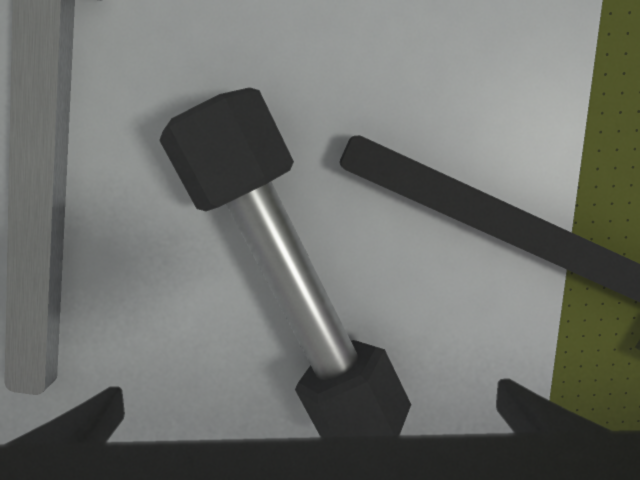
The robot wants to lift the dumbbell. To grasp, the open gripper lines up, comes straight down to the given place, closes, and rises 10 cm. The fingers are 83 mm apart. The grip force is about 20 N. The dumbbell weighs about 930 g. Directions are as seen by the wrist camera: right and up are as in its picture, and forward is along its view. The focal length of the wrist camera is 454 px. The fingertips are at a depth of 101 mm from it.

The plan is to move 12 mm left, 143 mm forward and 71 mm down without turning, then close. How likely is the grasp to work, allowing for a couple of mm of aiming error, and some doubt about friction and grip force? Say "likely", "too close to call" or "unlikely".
unlikely

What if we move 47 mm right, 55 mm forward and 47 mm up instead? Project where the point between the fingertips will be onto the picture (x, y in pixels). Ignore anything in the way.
(452, 204)

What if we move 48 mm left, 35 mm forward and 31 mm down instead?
(155, 461)

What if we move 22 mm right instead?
(411, 397)

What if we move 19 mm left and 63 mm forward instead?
(262, 337)
